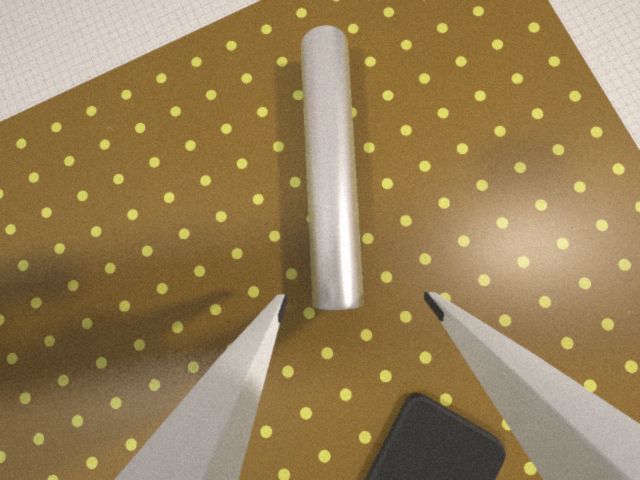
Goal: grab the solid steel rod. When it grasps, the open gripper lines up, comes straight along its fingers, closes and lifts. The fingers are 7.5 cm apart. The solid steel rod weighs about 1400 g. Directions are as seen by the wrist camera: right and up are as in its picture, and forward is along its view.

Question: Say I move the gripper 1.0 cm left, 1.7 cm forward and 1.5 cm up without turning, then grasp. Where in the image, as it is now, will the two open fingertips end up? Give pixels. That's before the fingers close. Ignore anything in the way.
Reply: (274, 267) and (395, 264)

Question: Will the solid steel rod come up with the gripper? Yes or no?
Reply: No

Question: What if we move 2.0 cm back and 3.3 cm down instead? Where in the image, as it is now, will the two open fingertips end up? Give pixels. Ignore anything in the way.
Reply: (281, 377) and (442, 376)

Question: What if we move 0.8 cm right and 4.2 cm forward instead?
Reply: (306, 283) and (410, 282)

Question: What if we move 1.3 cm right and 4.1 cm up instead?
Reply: (310, 224) and (447, 221)

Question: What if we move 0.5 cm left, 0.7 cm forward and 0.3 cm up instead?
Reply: (280, 289) and (409, 287)
